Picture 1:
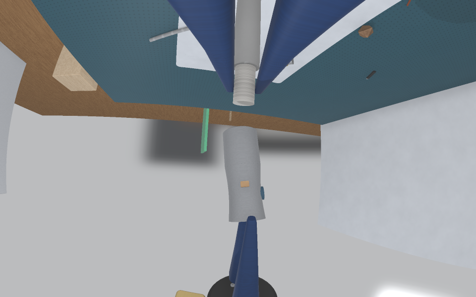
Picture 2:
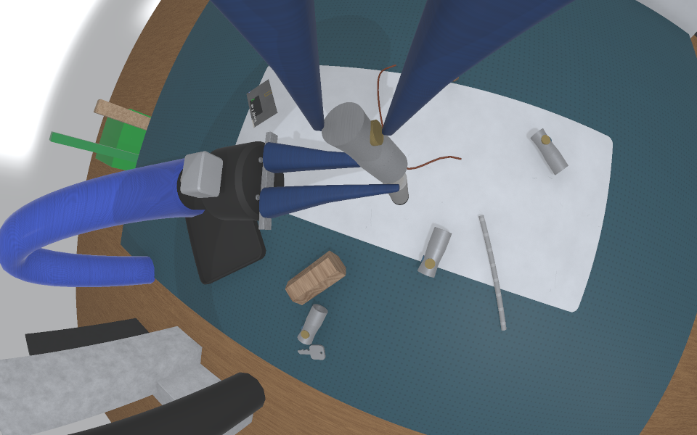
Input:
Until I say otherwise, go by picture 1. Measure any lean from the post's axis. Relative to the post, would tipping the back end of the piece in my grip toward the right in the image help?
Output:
No

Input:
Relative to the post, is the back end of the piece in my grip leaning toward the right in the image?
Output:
Yes

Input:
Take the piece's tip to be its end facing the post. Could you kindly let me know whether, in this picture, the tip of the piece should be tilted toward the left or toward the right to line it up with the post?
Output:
The tip should be tilted toward the right.

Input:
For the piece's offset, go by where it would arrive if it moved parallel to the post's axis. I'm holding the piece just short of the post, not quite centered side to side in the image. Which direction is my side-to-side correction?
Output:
Rightward.

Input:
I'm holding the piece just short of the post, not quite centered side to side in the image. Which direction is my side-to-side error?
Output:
Leftward.

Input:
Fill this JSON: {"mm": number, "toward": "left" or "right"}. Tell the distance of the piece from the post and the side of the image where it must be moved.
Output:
{"mm": 1, "toward": "right"}

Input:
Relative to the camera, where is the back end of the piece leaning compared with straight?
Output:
Toward the camera

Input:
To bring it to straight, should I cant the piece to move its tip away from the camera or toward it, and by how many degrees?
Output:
Tip toward the camera, 18°

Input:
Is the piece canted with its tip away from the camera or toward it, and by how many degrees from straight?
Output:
Tip away from the camera, 18°
